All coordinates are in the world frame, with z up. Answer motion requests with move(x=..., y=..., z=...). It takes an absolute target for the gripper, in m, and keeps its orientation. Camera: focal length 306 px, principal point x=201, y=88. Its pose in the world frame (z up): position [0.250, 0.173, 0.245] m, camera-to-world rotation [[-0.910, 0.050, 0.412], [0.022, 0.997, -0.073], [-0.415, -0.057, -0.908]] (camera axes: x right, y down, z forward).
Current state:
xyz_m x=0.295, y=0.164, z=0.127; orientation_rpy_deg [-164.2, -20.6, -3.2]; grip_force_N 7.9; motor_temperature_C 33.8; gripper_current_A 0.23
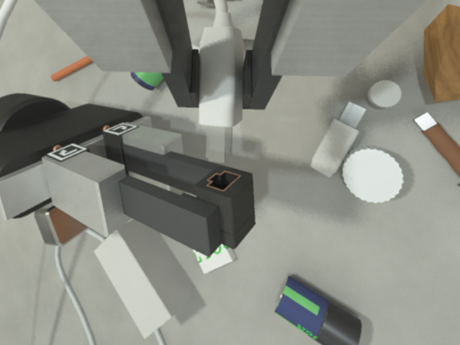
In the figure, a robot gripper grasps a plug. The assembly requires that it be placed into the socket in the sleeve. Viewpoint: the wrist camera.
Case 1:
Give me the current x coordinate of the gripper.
0.295

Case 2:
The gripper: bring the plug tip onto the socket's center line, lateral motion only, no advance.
move(x=0.294, y=0.164, z=0.128)
